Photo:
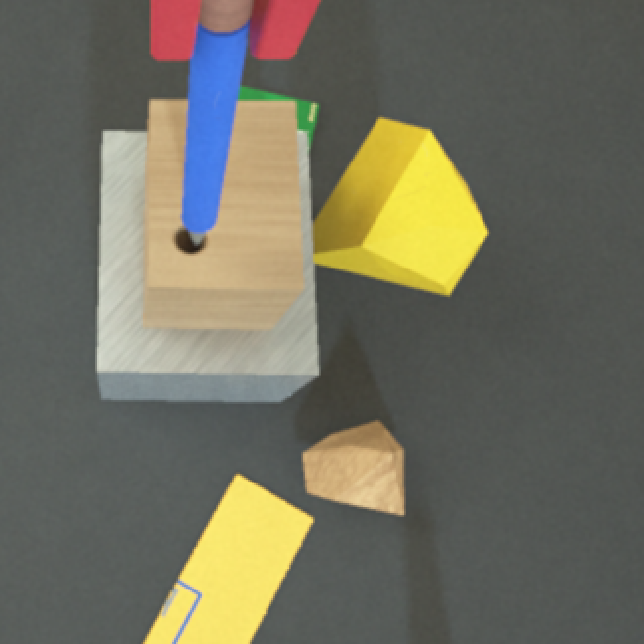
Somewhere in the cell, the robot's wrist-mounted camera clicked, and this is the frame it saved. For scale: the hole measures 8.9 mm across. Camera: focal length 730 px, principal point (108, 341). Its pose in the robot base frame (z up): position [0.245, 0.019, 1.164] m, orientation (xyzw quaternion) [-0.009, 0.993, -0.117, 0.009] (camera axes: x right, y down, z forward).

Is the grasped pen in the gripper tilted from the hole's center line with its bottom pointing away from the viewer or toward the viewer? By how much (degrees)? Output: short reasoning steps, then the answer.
If it were straight, the grasped pen would be seen about 22° from end-on
It's seen about 23° from end-on
Its top leans 23 - 22 = 1° away from the viewer, so its bottom points toward the viewer
Answer: Toward, 1°
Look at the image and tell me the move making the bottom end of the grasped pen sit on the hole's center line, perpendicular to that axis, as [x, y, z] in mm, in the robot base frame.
[0.3, -5.5, 0.0]
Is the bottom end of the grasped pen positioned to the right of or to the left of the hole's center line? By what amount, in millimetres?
Right, 1.7 mm
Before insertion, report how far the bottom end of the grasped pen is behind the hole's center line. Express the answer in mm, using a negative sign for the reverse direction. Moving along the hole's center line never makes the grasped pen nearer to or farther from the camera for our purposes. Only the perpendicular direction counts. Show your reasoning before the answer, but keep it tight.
Bottom at (196, 244), hole at (191, 237)
Gap along the axis ≈ 9.0 mm
Pushed straight in, it lands at (193, 256)
Its miss has a component of 18.2 px toward the viewer
Scale that way ≈ 3.47 px/mm
Offset = 18.2 / 3.47 = 5.2 mm
Answer: -5.2
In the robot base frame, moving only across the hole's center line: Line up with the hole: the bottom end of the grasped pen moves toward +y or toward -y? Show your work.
Move to the right ≈ -1.7 mm, along [-0.97, 0.25, 0.00]
Move away from the viewer ≈ 5.2 mm, along [-0.25, -0.97, 0.00]
y: -1.7 × 0.25 + 5.2 × -0.97 = -5.5 mm
Answer: -y
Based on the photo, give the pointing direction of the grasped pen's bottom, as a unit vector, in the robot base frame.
[-0.06, 0.03, -1.00]
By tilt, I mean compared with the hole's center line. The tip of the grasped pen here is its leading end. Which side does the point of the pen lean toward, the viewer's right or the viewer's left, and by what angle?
The viewer's right, 4°
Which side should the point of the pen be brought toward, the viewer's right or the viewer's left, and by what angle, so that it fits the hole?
The viewer's left, 4°
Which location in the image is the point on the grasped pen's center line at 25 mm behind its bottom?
(201, 200)
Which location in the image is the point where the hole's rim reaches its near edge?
(187, 252)
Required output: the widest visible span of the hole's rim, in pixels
33 px
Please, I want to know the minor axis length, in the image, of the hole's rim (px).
30 px
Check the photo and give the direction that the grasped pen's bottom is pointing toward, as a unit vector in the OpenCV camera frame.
[0.07, 0.27, 0.96]
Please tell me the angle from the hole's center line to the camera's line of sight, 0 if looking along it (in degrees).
22°
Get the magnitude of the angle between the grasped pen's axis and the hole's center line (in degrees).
4°
